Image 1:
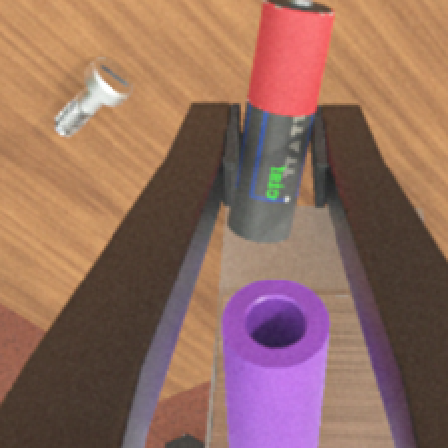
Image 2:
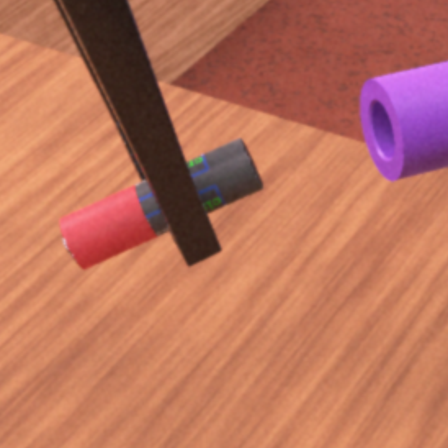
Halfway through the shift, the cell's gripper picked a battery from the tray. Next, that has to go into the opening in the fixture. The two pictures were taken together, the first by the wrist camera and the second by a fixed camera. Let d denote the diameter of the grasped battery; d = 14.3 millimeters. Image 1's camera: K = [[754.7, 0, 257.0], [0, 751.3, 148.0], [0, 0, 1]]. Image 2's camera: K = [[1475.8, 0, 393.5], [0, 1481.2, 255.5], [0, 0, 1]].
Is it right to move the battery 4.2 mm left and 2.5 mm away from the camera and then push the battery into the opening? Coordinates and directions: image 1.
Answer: Not yet. That move goes the wrong way. Swing the battery's tail end 9 degrees left and 20 degrees towards the camera, pivoting on its tip. Move the battery 4.2 mm right and 2.5 mm away from the camera. Then push it straight in.
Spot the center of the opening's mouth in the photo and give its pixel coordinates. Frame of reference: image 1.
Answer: (275, 321)
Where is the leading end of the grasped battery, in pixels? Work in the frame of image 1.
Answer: (258, 228)
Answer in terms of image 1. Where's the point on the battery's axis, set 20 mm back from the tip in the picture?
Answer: (273, 144)
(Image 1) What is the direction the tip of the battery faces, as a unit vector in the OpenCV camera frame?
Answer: [-0.16, 0.92, 0.36]
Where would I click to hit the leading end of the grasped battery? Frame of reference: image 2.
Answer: (252, 162)
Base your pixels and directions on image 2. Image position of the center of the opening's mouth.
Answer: (381, 130)
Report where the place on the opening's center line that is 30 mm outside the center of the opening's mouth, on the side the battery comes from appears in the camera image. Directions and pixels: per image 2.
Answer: (274, 155)
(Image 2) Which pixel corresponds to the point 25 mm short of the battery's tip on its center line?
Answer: (162, 203)
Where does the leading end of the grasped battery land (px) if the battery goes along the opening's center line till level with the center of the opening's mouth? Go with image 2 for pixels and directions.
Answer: (388, 130)
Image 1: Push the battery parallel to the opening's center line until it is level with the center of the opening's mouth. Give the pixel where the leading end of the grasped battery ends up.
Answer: (258, 329)
